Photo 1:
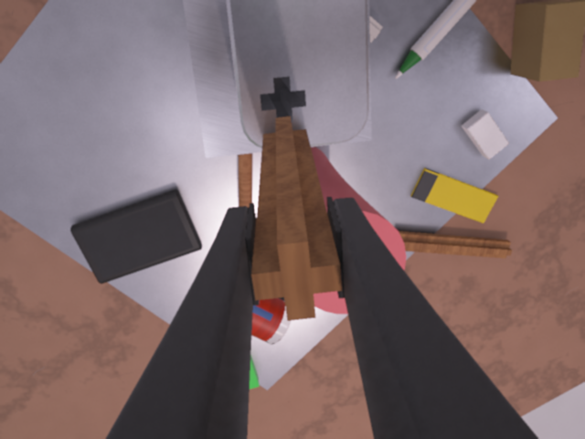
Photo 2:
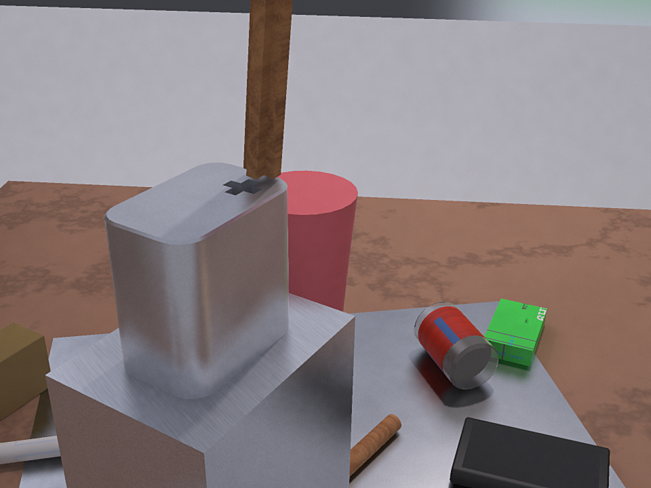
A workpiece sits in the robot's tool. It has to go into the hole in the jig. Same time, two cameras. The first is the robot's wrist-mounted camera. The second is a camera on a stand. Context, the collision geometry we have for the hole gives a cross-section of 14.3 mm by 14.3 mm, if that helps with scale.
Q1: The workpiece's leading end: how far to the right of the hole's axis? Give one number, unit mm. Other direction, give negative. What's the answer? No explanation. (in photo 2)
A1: 7.5
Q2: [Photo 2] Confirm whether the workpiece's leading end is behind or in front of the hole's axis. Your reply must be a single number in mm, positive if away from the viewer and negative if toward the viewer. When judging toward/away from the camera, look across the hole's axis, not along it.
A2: 9.0
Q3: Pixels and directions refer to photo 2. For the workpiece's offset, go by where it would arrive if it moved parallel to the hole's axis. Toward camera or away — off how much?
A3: 9.0 mm away from the camera.
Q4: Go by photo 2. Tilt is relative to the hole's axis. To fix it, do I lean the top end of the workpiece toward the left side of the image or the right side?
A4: Left side
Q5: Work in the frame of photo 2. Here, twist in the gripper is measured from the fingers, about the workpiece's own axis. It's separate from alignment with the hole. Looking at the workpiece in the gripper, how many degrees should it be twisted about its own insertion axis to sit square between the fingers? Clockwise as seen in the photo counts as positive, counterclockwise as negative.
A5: 2.0°
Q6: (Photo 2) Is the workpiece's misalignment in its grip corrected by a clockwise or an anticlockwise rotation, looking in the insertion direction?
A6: Clockwise
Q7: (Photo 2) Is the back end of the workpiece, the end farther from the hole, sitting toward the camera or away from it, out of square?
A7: Toward the camera
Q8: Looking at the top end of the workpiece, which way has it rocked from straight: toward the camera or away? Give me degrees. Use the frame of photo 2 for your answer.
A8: Toward the camera, 2.8°
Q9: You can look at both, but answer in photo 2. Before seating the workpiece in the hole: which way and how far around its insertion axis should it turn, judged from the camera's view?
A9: clockwise 2.0°
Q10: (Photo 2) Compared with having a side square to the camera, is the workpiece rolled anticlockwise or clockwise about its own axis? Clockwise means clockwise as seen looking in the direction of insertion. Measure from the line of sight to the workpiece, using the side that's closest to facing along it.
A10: clockwise
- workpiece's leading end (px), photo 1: [285, 138]
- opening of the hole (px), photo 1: [283, 100]
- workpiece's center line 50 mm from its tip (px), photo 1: [289, 192]
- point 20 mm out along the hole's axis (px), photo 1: [290, 112]
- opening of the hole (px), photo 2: [242, 187]
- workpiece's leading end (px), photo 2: [262, 171]
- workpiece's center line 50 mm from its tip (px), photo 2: [269, 40]
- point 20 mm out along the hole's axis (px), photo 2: [240, 135]
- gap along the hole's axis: 2.2 mm
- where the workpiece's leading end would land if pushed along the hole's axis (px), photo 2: [262, 176]
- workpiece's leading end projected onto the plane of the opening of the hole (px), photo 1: [284, 137]
